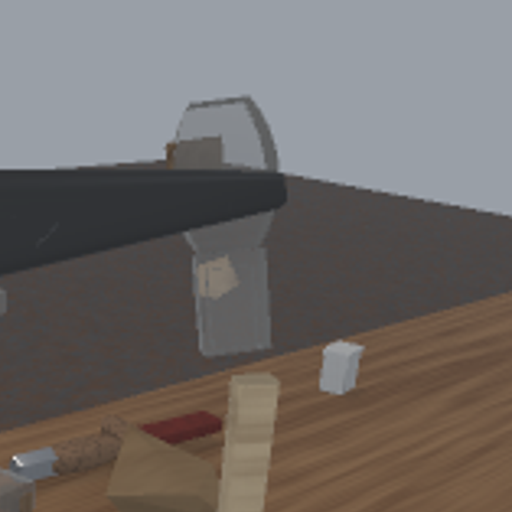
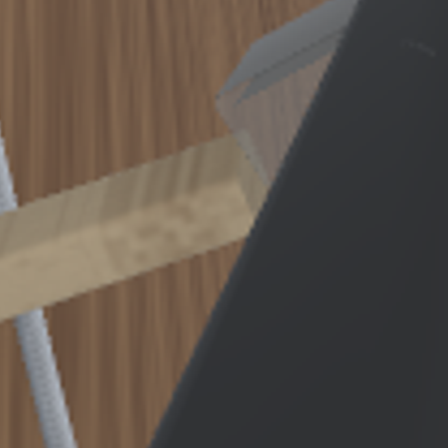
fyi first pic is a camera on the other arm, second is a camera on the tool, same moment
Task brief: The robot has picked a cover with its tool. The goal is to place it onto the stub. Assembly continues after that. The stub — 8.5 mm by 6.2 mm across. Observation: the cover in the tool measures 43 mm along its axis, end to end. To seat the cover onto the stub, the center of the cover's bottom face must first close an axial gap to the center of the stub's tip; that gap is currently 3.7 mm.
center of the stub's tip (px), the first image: [255, 379]
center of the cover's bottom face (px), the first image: [235, 350]
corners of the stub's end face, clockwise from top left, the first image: [229, 374], [270, 373], [281, 383], [240, 385]
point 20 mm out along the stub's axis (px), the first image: [268, 271]
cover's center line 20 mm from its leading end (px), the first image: [226, 240]
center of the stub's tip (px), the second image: [253, 179]
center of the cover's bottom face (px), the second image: [265, 121]
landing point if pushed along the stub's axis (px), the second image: [224, 135]
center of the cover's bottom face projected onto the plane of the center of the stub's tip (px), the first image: [233, 368]
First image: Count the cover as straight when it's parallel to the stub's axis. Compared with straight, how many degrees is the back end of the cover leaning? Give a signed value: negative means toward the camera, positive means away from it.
+11°
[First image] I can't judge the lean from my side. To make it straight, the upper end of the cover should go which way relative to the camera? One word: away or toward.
toward
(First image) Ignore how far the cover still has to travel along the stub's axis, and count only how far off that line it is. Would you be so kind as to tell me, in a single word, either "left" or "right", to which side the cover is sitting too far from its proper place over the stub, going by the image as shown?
left
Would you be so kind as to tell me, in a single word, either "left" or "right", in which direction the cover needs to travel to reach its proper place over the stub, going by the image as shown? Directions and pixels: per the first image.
right
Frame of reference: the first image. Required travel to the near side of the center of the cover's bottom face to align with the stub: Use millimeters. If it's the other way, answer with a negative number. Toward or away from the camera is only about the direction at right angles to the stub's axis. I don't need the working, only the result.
5.1
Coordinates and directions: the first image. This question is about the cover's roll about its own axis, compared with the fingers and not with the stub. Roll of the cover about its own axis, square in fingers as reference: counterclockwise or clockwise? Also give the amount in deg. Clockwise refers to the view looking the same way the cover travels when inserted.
11° clockwise
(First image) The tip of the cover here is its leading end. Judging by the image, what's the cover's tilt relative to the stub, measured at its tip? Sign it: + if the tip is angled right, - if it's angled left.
10°
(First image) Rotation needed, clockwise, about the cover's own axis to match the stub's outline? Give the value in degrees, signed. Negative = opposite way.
-11
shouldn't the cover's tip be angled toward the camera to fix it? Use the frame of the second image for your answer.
yes
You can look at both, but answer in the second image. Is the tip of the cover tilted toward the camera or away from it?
away
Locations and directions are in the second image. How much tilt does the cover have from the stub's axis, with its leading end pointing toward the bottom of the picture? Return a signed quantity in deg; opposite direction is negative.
9
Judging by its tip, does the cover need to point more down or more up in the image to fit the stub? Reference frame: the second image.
up
